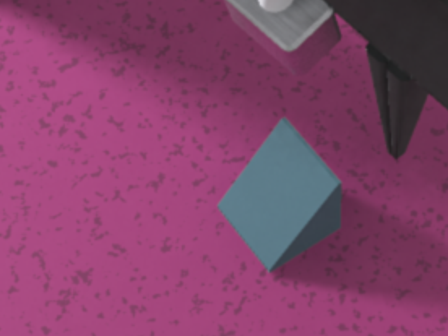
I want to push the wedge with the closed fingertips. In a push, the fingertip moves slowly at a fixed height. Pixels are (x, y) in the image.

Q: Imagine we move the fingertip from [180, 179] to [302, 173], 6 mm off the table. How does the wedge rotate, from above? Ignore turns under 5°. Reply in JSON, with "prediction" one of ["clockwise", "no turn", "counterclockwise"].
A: {"prediction": "clockwise"}

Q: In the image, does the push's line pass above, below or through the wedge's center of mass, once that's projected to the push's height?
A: Above it

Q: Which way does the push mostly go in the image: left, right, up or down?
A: right
